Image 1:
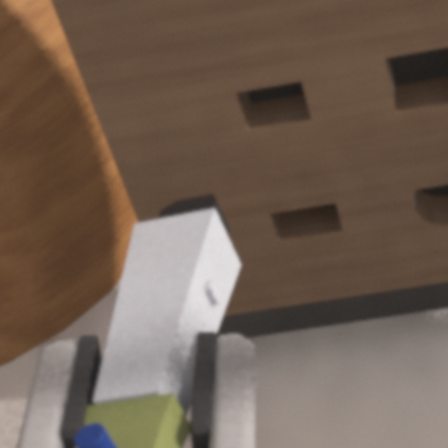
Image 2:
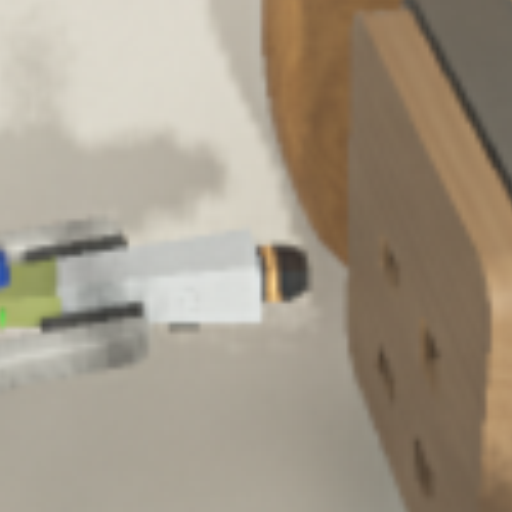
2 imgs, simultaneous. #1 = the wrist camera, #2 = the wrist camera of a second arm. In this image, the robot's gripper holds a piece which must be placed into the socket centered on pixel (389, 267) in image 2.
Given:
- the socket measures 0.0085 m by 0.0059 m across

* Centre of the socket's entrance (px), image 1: x=274, y=106
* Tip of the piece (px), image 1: x=199, y=206
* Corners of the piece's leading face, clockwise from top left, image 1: x=176, y=200, x=212, y=193, x=222, y=213, x=185, y=219
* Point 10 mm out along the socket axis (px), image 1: x=270, y=151
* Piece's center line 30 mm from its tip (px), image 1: x=147, y=384
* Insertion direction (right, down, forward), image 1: [0.00, -0.58, 0.81]
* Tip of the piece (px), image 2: x=307, y=270
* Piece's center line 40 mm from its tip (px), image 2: x=19, y=295
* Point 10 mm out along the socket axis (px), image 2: x=317, y=277
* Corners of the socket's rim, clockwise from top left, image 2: x=382, y=231, x=398, y=268, x=397, y=303, x=381, y=265
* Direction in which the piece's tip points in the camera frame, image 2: [0.99, -0.09, 0.14]
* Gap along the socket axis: 9 mm
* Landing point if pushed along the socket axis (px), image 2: x=368, y=261
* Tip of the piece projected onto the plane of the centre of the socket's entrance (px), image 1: x=205, y=166
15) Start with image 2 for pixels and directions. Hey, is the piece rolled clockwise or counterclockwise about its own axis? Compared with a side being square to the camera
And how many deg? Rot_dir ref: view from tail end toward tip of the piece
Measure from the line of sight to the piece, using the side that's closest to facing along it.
Hard to tell from this view: somewhere between 72° clockwise and 27° clockwise. I'd look again from closer, or from another side.
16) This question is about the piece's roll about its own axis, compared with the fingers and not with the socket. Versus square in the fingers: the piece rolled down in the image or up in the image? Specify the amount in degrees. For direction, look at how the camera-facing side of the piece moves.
Up, 17°
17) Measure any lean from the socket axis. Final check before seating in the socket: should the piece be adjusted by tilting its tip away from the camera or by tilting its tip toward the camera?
It should be adjusted by tilting its tip 4° away from the camera.
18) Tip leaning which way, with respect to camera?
Toward the camera.
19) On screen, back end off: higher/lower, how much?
Higher, 3°
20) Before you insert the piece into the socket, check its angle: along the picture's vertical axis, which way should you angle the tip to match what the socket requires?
Up
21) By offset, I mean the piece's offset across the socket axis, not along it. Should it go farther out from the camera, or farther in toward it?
Farther in toward the camera, 13 mm.
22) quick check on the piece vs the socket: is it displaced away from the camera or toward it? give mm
away from the camera, 13 mm
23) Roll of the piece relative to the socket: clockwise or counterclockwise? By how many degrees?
Counterclockwise, 6°
